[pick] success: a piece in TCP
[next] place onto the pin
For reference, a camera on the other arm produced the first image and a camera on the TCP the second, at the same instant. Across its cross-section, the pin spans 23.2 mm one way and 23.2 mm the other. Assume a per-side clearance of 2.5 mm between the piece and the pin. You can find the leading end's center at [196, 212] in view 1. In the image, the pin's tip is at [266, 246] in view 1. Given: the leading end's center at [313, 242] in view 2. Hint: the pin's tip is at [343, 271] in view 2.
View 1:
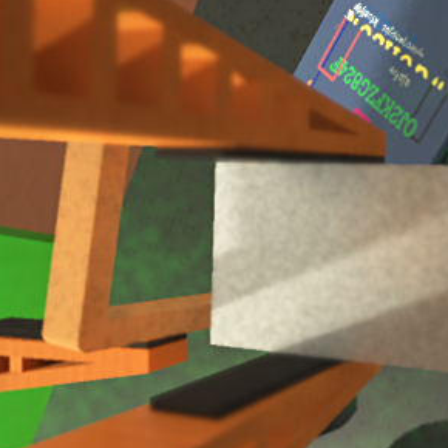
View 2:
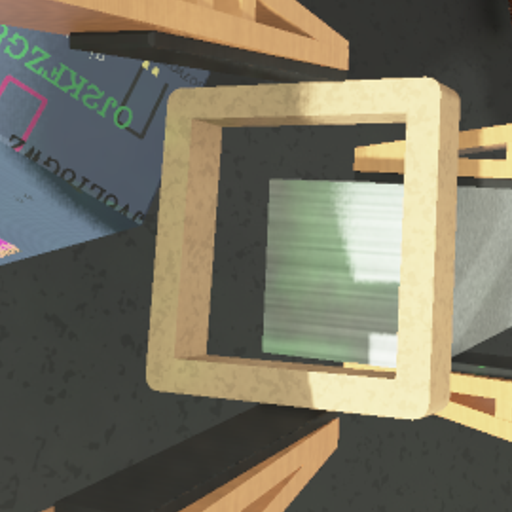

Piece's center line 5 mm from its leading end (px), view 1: [169, 207]
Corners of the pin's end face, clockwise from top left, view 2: [269, 179], [430, 185], [423, 371], [262, 352]
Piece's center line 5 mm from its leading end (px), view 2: [292, 240]
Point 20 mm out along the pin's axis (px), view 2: [264, 286]
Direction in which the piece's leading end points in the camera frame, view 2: [0.40, 0.15, 0.91]
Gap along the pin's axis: 11.2 mm
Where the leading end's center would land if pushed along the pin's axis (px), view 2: [354, 237]
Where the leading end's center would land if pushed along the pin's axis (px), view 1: [261, 215]
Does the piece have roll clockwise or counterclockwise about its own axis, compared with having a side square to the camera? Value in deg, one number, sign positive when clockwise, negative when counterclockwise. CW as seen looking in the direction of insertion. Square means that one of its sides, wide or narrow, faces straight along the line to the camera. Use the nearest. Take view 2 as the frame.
-3
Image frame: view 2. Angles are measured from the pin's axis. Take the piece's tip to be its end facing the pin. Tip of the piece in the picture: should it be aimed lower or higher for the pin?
higher
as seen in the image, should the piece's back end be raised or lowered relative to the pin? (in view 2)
it should be lowered.
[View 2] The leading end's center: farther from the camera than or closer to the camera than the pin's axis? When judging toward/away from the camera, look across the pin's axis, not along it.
Closer
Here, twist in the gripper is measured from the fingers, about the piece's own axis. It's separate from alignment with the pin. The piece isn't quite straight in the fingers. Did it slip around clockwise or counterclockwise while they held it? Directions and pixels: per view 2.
It slipped around counterclockwise, 2 degrees.
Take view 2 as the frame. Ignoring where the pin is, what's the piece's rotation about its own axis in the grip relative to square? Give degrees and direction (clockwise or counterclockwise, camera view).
2° counterclockwise
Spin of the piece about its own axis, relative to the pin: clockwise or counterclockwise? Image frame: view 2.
Counterclockwise
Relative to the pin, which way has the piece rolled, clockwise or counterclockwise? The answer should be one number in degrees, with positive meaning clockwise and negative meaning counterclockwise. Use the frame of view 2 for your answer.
-2
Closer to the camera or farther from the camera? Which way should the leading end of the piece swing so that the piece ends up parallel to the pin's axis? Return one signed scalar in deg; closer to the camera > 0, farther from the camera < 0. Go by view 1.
-1
